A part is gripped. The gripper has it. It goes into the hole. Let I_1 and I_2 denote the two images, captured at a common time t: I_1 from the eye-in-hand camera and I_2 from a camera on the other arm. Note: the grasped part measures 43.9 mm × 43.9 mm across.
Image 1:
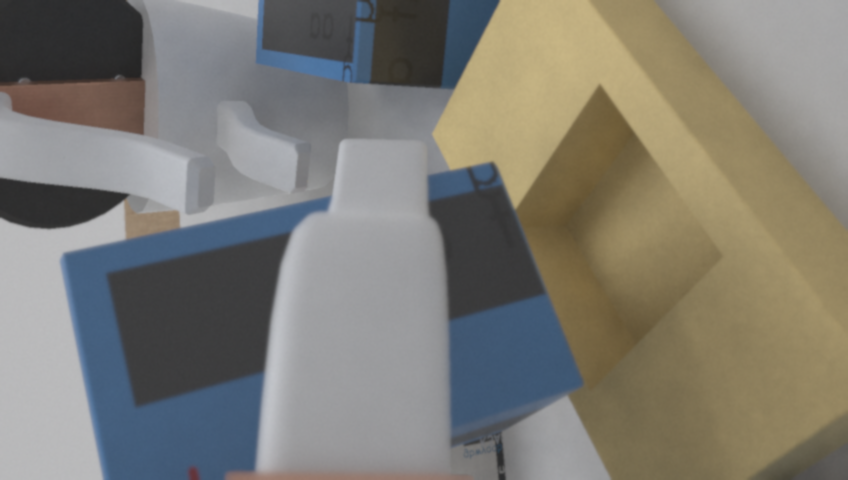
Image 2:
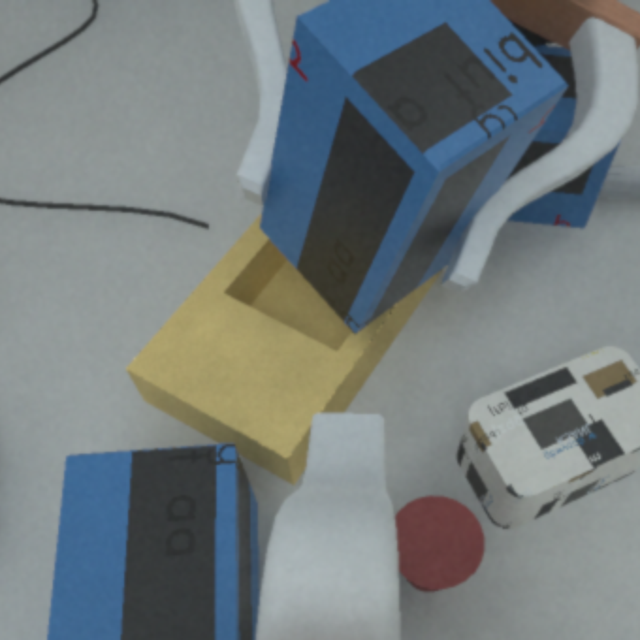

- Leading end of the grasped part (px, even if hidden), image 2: [358, 247]
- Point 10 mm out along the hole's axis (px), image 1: [557, 242]
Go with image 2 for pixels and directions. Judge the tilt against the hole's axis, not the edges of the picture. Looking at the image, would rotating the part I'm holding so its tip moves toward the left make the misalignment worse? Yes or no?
Yes
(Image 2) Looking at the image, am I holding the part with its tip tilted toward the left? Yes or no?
Yes
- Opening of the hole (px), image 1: [594, 240]
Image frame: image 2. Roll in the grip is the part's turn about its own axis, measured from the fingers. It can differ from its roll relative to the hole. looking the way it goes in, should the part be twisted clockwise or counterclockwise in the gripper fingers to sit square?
counterclockwise
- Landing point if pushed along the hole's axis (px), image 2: [358, 283]
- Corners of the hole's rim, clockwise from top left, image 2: [296, 206], [405, 257], [337, 351], [223, 292]
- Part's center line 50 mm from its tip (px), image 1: [258, 373]
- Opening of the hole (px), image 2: [315, 274]
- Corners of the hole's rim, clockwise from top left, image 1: [599, 83], [723, 256], [590, 391], [502, 228]
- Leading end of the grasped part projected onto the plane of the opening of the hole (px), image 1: [570, 298]
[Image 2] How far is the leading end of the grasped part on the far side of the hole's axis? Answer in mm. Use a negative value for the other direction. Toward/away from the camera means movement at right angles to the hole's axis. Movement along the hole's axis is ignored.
-4
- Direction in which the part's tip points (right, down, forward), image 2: [-0.27, 0.29, 0.92]
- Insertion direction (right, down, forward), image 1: [0.86, -0.04, 0.51]
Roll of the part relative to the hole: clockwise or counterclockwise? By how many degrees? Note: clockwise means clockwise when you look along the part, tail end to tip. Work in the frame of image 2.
Clockwise, 15.2 degrees
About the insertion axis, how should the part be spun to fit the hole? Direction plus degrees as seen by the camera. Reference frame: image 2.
CCW 15.2°
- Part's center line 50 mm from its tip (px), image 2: [404, 136]
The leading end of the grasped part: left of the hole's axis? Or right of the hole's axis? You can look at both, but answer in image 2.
Right
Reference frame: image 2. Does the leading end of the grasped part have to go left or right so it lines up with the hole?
Left
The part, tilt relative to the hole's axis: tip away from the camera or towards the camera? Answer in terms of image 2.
Away
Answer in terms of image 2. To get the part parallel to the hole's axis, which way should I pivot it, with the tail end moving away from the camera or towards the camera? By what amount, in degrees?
Away, 8.5 degrees
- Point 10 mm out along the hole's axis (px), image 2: [314, 255]
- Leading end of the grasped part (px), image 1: [502, 305]
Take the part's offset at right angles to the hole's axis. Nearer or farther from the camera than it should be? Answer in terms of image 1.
farther
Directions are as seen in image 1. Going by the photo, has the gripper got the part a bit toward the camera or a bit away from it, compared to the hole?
A bit away from the camera, 9 mm.
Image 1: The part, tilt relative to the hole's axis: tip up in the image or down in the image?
Up
